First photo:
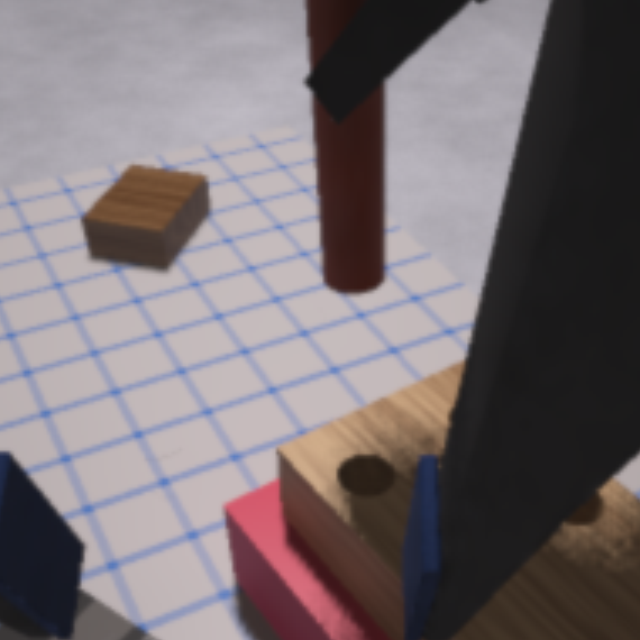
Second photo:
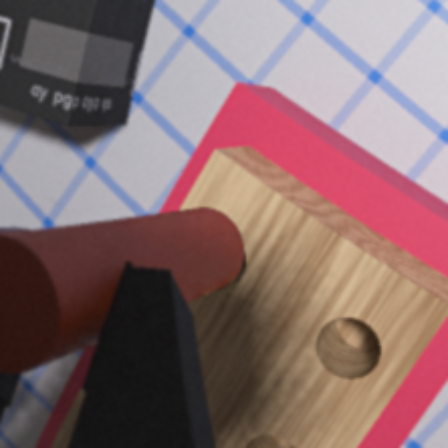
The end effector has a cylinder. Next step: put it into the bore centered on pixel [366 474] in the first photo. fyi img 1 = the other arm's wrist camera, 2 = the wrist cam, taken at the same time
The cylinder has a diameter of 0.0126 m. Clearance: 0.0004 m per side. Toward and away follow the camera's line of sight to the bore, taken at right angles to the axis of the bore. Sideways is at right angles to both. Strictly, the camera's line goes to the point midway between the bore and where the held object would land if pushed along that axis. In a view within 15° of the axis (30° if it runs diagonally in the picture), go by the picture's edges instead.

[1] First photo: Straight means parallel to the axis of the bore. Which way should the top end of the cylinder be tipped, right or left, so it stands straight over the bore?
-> It should be tipped right.
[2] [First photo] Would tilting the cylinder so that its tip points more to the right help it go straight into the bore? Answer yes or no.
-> no
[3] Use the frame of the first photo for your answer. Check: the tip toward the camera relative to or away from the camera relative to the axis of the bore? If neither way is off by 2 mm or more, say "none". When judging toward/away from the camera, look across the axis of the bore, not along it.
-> Away
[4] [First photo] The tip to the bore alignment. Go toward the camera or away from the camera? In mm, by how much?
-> 16 mm toward
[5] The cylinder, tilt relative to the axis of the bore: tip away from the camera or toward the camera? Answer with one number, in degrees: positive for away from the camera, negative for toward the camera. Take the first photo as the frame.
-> -0.9
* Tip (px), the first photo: [354, 277]
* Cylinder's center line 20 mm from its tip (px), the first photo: [351, 178]
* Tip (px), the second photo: [205, 248]
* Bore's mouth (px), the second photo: [215, 258]
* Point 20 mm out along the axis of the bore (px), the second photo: [178, 276]
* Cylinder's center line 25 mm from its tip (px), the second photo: [132, 269]
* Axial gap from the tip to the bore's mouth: 40 mm
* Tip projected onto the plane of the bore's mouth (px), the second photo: [276, 216]
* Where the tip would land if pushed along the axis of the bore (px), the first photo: [350, 427]
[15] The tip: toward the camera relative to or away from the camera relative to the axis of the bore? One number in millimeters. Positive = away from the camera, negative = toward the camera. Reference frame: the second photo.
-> -16
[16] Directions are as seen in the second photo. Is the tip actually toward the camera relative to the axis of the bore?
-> Yes
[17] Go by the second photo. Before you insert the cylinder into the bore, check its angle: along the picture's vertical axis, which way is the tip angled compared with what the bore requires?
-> Down
